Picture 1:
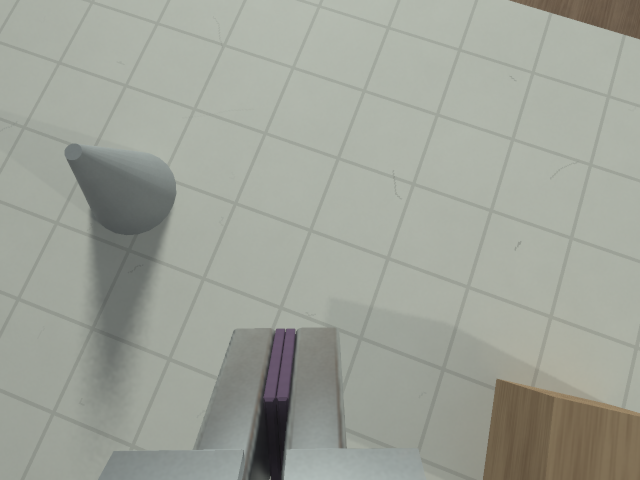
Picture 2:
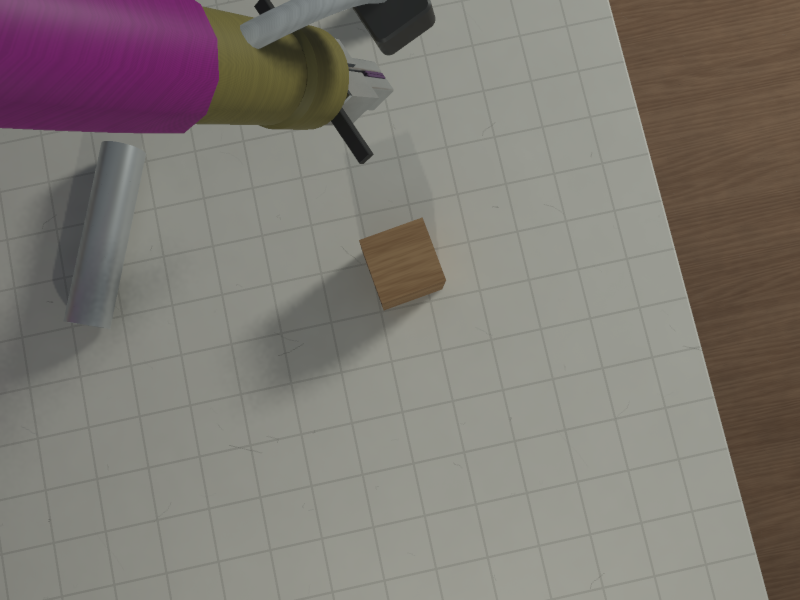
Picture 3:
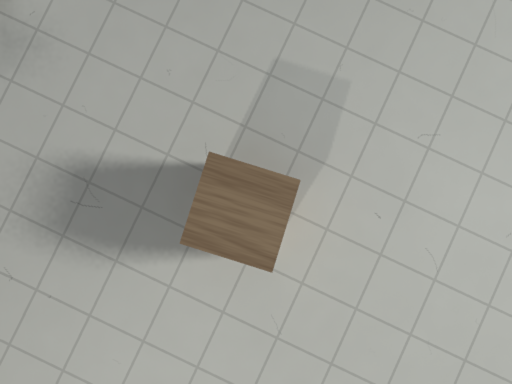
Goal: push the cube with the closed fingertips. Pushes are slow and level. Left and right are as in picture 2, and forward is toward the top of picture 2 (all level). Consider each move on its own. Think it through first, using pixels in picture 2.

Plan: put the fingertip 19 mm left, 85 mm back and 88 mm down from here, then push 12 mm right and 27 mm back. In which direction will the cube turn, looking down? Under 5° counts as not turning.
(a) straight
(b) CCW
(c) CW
Center of mass: (402, 265)
Path: (354, 230) to (368, 262)
Looking along the push, its line passes 23 mm right of the center of mass.
Pushing on the right turns it counterclockwise.
Answer: b

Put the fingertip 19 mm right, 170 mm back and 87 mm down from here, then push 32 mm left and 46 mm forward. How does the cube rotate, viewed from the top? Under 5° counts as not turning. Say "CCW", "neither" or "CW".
Center of mass: (402, 265)
Path: (400, 333) to (360, 277)
Looking along the push, its line passes 31 mm left of the center of mass.
Pushing on the left turns it clockwise.
Answer: CW

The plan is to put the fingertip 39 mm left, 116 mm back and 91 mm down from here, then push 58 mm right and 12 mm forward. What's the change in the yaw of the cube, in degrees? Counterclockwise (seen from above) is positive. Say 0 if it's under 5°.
Center of mass: (402, 265)
Path: (328, 268) to (399, 253)
Looking along the push, its line passes 13 mm left of the center of mass.
Pushing on the left turns it clockwise.
Answer: -23

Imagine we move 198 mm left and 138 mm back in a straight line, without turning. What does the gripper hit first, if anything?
Path of the gripper's tip: (373, 86) to (84, 278)
Height above the table: 98 mm to 98 mm
Nothing is in the way.
Answer: Nothing
